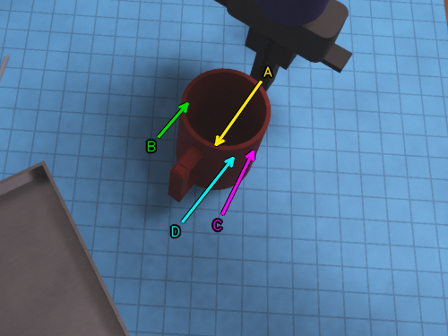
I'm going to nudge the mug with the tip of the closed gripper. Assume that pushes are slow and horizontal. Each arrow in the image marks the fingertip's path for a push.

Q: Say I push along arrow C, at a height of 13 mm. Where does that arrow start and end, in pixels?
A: From (222, 214) to (253, 151)

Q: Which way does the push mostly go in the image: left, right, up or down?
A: up

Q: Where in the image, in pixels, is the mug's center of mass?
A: (214, 140)

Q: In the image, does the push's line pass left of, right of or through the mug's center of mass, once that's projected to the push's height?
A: Right of it

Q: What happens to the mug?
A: It slides, and turns counterclockwise by about 50° (seen from above).
